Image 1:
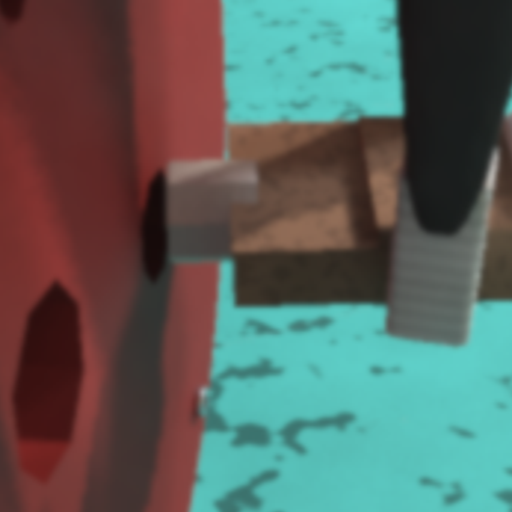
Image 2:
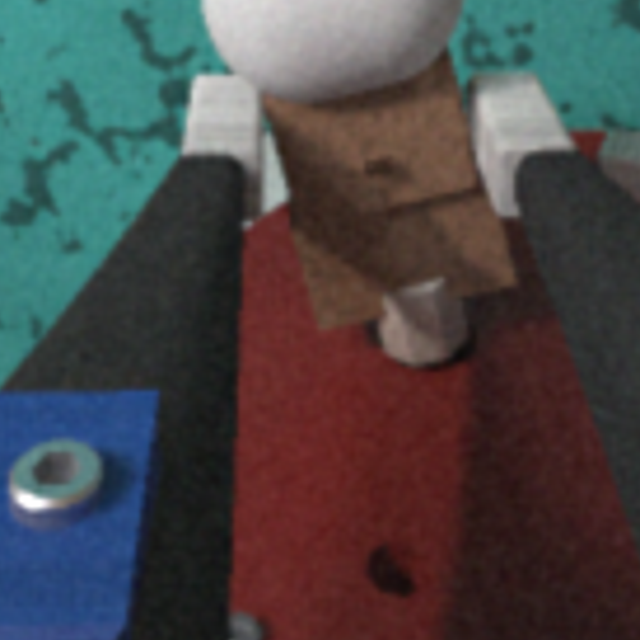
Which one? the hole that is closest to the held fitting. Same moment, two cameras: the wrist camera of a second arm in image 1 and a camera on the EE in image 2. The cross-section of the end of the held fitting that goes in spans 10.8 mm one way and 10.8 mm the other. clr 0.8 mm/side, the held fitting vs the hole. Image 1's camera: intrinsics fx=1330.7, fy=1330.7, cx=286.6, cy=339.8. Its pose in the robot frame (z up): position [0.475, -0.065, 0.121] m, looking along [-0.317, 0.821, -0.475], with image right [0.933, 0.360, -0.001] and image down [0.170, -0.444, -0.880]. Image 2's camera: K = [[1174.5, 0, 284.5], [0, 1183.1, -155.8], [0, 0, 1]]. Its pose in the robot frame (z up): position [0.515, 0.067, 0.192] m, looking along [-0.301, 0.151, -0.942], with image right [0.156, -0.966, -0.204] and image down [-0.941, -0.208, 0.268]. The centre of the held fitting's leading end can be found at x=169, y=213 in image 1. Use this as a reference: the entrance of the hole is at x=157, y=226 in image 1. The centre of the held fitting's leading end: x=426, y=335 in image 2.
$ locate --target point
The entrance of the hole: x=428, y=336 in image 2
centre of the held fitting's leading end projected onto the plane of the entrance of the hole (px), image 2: x=426, y=345
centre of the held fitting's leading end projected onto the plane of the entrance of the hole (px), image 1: x=156, y=212
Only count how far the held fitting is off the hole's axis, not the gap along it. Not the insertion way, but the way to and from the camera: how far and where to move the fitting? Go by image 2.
1.7 mm farther from the camera
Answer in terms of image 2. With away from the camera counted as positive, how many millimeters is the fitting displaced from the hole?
-1.7 mm
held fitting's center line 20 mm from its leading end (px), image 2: x=389, y=198
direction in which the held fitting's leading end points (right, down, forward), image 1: [-1.00, 0.03, -0.05]
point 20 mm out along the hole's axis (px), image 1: x=331, y=239
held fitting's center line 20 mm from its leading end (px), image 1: x=346, y=208
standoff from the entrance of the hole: 1.4 mm
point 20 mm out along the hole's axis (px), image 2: x=429, y=200
